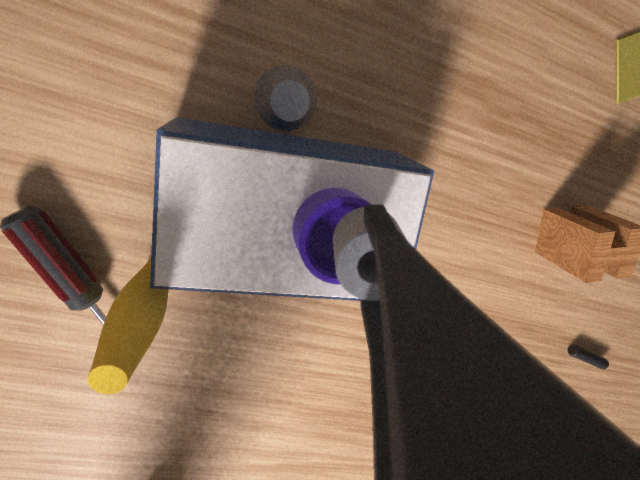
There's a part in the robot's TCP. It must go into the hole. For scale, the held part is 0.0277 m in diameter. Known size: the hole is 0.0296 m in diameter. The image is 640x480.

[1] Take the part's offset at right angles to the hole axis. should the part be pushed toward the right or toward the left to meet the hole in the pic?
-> toward the left
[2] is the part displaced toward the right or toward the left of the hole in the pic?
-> toward the right
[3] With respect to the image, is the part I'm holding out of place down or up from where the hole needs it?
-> up
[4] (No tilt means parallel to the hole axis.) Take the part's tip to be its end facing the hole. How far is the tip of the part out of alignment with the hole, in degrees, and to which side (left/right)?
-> 11.0 degrees, right
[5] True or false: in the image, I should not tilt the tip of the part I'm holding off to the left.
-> False
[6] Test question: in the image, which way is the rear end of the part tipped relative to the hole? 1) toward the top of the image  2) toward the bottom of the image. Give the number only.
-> 2
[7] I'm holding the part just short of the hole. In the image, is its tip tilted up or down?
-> Up
